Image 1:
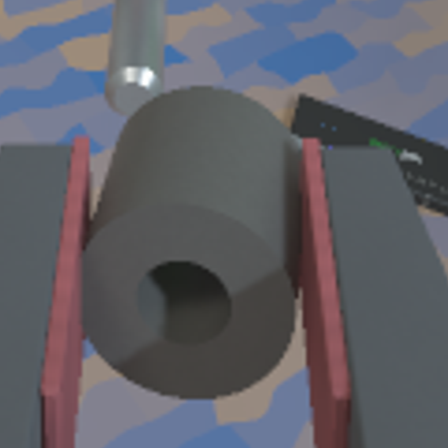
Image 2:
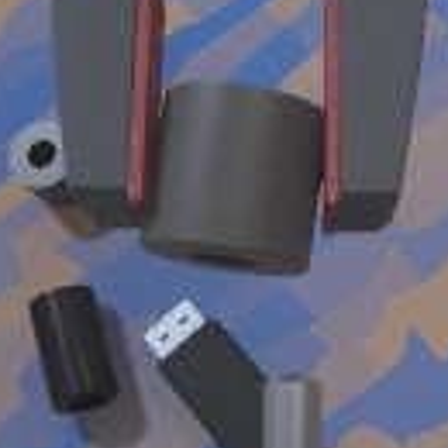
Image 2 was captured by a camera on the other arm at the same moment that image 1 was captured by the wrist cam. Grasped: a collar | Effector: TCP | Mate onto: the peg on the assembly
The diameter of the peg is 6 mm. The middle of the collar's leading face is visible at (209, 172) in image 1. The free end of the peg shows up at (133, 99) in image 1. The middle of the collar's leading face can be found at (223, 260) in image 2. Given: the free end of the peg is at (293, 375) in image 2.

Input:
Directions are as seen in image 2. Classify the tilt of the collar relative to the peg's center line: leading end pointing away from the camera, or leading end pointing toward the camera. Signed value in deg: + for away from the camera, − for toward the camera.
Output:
4.6

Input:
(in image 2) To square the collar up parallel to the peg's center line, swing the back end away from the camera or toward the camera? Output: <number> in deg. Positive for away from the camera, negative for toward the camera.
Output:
4.6

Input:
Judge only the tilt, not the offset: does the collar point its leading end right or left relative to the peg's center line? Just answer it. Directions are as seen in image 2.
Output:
Left

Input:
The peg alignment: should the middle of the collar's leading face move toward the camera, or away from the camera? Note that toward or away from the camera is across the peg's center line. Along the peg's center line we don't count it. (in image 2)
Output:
Away

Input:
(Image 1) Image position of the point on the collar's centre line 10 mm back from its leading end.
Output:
(195, 245)

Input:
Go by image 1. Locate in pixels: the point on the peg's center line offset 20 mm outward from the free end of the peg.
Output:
(123, 245)

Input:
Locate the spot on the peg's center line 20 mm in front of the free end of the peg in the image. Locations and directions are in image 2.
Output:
(295, 190)

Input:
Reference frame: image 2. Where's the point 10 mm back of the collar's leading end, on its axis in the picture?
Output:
(237, 169)

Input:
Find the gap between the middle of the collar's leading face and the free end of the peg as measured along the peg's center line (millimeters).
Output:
11.9

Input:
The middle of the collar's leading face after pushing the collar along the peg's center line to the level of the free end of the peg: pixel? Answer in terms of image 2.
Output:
(220, 373)

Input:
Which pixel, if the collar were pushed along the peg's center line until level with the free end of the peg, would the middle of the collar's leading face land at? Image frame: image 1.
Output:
(208, 91)
